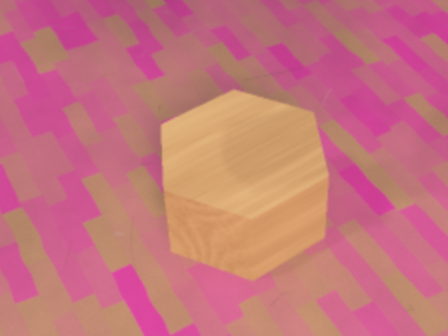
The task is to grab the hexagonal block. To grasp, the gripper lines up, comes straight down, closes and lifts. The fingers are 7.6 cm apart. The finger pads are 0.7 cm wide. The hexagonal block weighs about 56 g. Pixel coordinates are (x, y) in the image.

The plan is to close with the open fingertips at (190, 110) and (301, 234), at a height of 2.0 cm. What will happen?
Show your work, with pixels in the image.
Way in: clear.
The fingers overlap it by 1.3 cm from their tips.
Width at the pads: 5.6 cm
Once gripped, the pads press on it head-on.
Weight: about 56 g
Center of mass: (243, 181), 0.2 cm horizontally from the middle of where it's gripped
The pads can hold that.
Answer: It's held firmly, and lifts cleanly.
